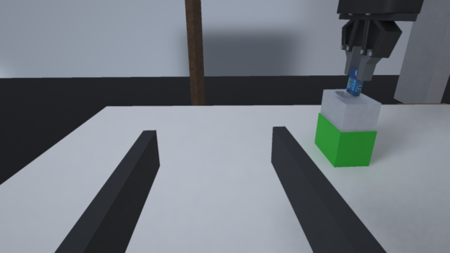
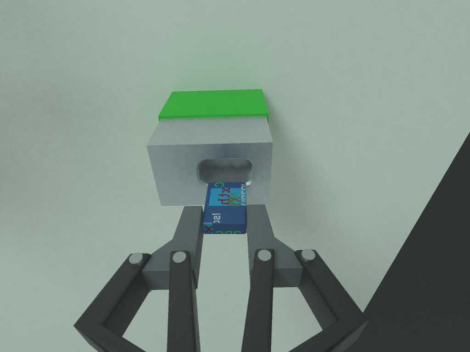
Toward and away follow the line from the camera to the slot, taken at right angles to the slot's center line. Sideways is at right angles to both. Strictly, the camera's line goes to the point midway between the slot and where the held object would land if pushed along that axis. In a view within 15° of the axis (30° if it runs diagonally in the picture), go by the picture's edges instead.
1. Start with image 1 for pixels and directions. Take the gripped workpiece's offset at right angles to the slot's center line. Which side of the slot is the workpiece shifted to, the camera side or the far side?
The far side, 4.4 mm.

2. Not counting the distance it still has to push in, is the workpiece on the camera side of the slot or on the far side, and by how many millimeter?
On the far side, 4.4 mm.

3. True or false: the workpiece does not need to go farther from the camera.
True

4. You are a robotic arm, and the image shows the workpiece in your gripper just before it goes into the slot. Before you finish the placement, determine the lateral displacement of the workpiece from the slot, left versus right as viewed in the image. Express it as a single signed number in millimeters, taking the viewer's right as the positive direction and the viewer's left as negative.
+7.3 mm

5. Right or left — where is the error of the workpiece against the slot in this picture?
Right
